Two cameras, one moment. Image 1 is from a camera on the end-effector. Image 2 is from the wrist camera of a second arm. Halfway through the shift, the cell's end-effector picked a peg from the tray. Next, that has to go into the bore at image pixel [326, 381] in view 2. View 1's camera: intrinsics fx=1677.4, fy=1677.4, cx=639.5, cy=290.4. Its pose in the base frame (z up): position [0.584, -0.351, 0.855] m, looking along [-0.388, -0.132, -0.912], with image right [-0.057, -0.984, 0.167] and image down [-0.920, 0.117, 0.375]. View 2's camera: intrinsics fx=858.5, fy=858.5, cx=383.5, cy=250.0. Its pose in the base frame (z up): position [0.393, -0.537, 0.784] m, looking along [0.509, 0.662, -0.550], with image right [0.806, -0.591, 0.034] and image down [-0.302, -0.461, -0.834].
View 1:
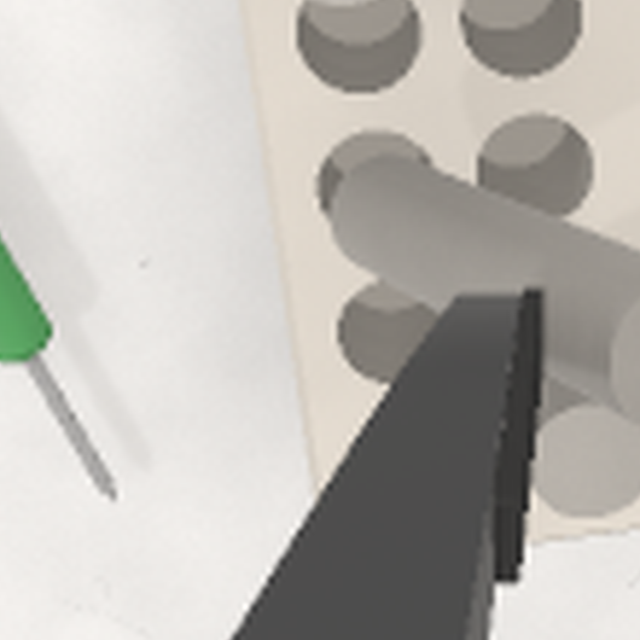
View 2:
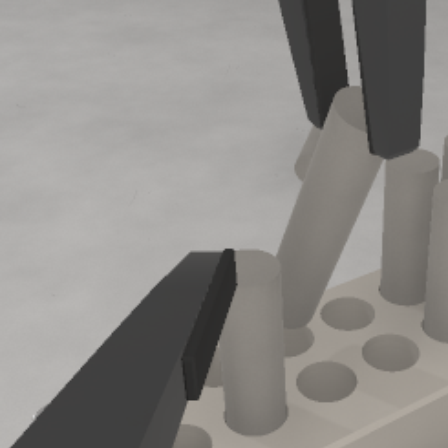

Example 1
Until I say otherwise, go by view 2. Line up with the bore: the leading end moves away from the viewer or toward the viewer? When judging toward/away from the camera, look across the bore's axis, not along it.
toward
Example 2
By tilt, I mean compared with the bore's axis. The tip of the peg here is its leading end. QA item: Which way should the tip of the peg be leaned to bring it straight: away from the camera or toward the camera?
The tip should be leaned 16° toward the camera.
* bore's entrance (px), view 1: (535, 171)
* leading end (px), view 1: (386, 213)
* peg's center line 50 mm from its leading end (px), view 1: (542, 288)
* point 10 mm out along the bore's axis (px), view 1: (542, 191)
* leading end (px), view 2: (287, 306)
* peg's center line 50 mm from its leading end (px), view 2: (331, 198)
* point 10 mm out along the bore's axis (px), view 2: (326, 356)
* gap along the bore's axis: 14 mm
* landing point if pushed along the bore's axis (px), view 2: (288, 339)
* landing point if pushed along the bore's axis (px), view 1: (383, 184)
